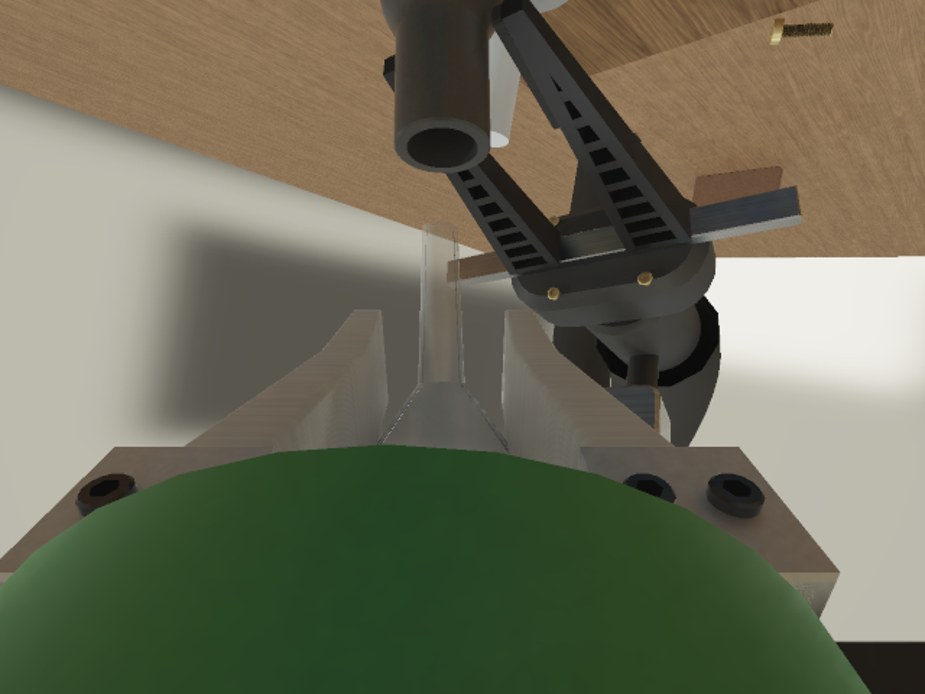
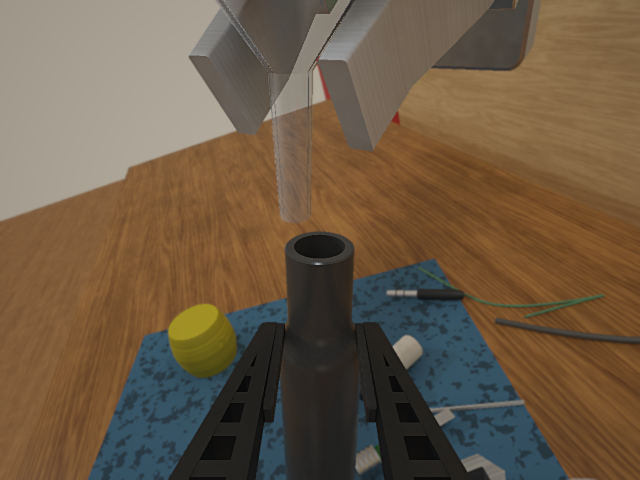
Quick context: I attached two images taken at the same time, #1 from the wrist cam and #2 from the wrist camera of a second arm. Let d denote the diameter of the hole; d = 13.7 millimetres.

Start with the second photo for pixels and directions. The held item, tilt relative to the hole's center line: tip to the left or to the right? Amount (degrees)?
0°

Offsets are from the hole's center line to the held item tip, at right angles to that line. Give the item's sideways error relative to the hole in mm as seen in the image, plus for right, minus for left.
-6 mm

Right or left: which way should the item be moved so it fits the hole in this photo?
right

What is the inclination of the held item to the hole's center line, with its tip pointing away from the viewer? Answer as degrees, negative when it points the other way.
1

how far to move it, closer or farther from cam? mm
farther, 8 mm
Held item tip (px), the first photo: (440, 228)
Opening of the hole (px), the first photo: (442, 149)
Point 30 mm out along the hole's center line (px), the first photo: (442, 299)
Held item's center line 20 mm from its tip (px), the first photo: (440, 322)
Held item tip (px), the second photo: (295, 216)
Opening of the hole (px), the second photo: (319, 246)
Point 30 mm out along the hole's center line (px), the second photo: (319, 133)
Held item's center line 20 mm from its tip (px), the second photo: (292, 132)
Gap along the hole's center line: 12 mm
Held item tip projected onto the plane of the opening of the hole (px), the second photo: (297, 260)
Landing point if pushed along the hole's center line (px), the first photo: (440, 174)
